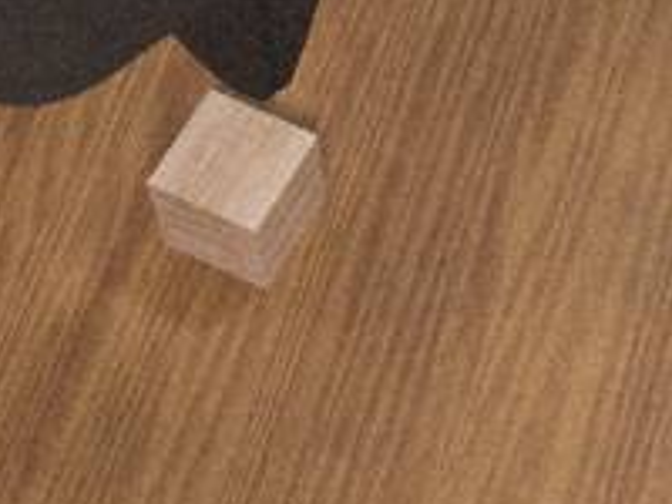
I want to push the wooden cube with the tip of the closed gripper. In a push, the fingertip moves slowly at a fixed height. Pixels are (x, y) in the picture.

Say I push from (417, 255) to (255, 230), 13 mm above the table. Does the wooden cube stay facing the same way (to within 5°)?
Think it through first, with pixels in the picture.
In the picture, it goes mostly left.
The center of mass is at (239, 190). Projected to the push's height, it's at (241, 199).
The push's line passes below the center of mass.
Pushing left, below the center of mass, turns it clockwise.
Answer: No.
